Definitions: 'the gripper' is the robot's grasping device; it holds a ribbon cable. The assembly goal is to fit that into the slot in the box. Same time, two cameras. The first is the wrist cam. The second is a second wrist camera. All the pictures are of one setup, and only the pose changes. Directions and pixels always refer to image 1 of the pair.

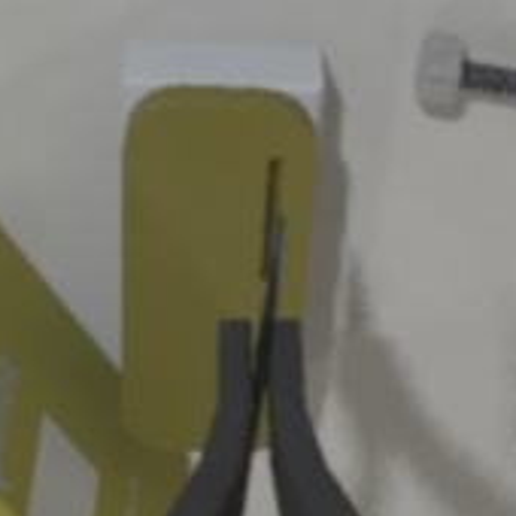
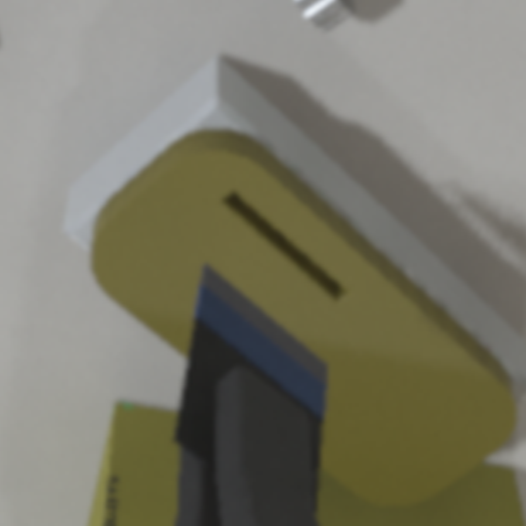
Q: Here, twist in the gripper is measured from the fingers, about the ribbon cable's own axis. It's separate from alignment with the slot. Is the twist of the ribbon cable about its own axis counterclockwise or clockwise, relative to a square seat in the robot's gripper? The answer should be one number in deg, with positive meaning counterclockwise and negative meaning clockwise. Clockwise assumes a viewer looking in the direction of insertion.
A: -3

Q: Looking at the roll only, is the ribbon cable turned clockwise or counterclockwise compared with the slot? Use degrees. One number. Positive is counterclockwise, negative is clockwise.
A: 0
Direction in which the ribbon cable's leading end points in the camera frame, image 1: [0.13, -0.58, 0.81]
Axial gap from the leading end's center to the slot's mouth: 21.2 mm

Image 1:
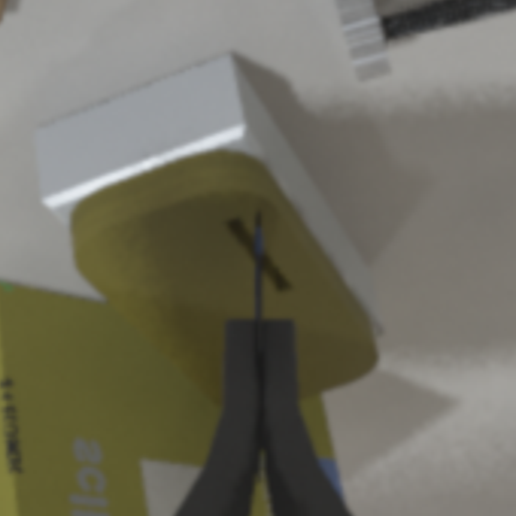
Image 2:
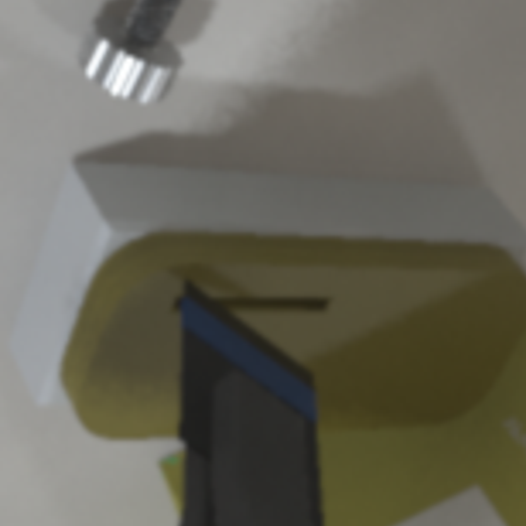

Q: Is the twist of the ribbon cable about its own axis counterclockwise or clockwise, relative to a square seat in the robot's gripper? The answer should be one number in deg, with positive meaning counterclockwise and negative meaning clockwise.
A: 0

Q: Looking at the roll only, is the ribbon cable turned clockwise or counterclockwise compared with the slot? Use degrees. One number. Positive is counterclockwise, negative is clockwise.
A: -23
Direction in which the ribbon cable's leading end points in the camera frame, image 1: [0.00, -0.59, 0.81]
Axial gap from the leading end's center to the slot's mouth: 4.4 mm

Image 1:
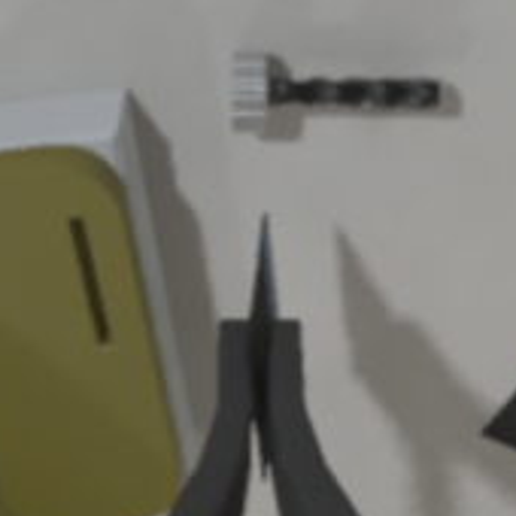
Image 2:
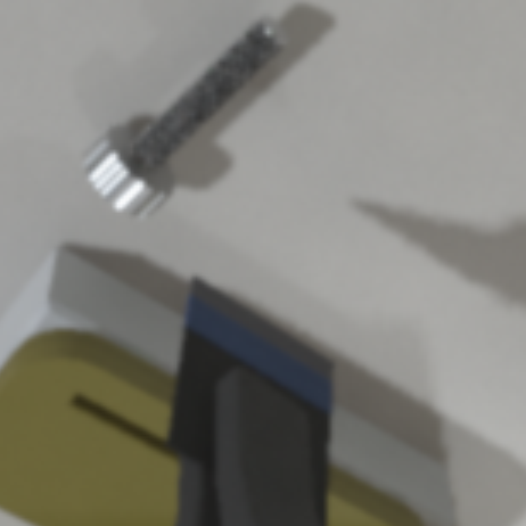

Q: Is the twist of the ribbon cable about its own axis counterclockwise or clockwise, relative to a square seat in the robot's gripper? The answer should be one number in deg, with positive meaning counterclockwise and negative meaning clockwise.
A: 6

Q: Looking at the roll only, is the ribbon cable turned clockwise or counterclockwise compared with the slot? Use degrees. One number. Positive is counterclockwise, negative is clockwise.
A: -1
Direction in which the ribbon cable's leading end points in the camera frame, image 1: [0.09, -0.57, 0.82]
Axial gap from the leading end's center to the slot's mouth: 2.3 mm

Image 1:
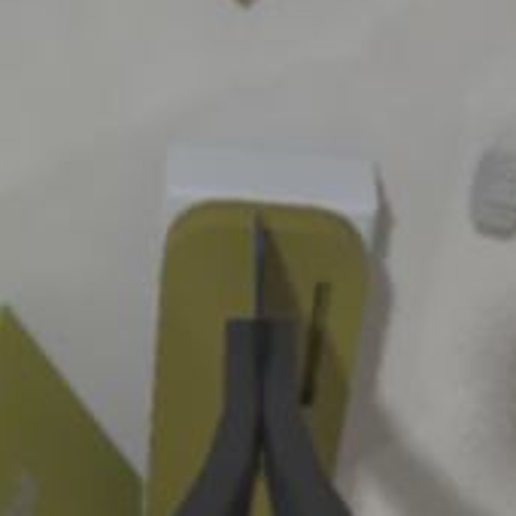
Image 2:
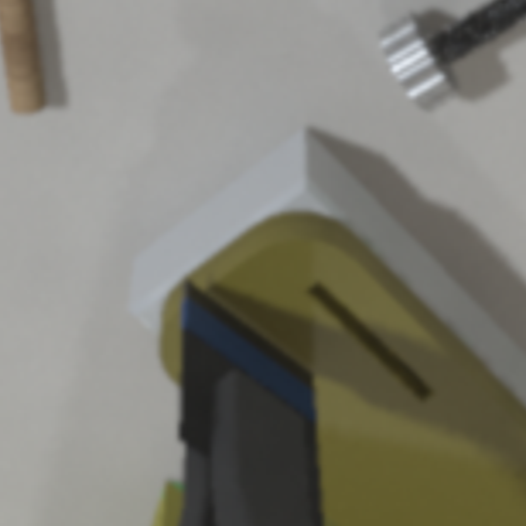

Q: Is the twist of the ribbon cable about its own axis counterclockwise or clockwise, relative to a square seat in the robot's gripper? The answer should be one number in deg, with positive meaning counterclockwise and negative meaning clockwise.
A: 0

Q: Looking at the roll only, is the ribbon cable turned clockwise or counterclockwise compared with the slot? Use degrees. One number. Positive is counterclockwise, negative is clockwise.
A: 5
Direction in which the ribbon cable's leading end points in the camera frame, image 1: [0.00, -0.59, 0.81]
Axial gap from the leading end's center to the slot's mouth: 1.0 mm

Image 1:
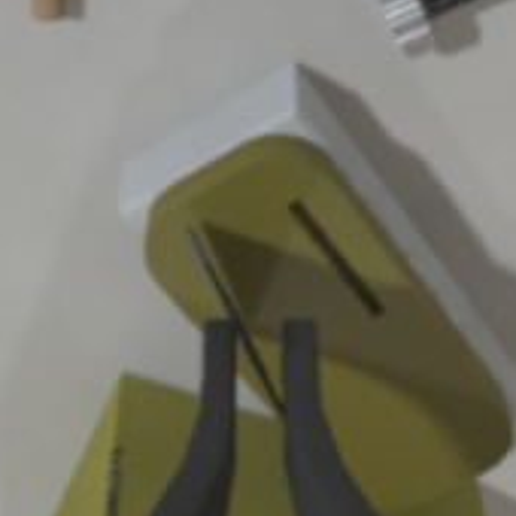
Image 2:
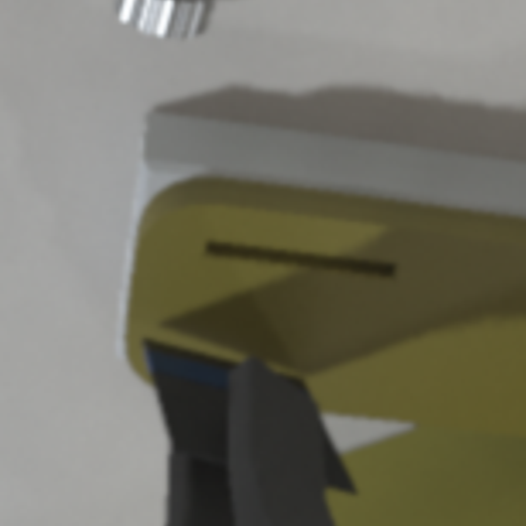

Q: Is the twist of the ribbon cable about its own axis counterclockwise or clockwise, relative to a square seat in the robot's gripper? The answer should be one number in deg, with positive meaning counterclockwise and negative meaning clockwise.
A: 23

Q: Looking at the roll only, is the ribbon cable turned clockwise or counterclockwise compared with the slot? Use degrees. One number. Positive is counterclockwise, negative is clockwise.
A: -12
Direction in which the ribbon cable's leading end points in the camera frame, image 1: [-0.27, -0.54, 0.80]
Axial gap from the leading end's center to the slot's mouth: 1.7 mm

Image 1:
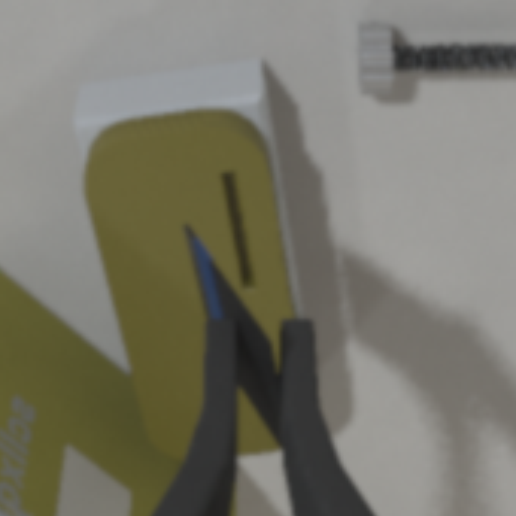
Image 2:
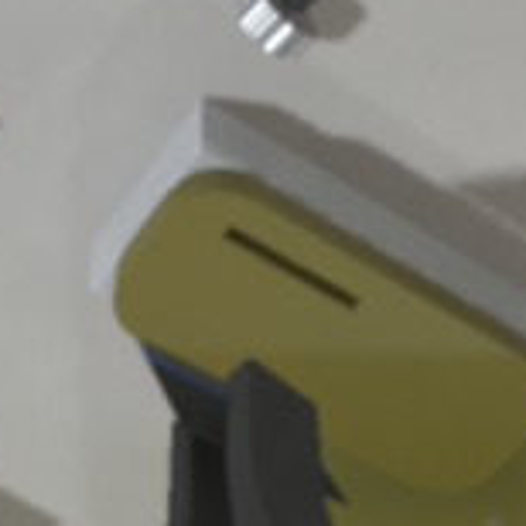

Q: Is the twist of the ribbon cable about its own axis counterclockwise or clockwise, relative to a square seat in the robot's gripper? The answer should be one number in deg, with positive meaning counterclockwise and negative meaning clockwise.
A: 11

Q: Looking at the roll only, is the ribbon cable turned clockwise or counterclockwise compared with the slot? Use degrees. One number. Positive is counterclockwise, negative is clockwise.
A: 1
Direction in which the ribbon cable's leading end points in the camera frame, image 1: [-0.36, -0.50, 0.79]
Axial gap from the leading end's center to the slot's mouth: 29.2 mm
